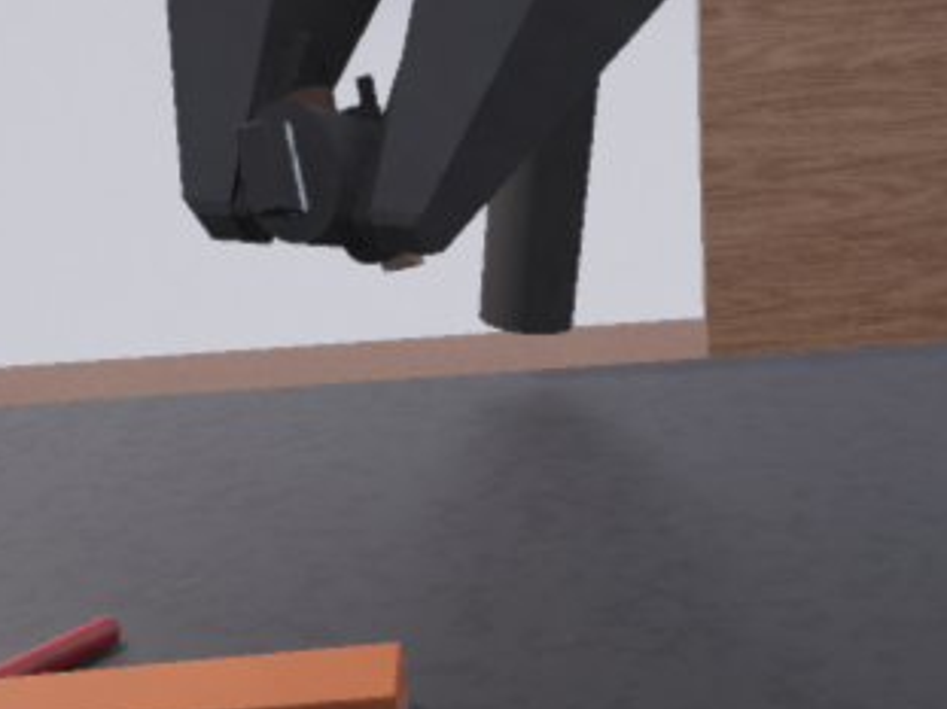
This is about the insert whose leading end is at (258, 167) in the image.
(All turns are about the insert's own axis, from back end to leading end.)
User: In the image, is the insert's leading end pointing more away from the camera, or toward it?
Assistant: Toward

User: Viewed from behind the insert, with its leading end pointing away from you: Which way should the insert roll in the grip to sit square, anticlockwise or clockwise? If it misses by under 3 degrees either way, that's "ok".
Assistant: Anticlockwise

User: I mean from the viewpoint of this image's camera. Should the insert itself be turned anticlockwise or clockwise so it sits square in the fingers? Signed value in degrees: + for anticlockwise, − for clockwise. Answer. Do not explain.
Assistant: -15
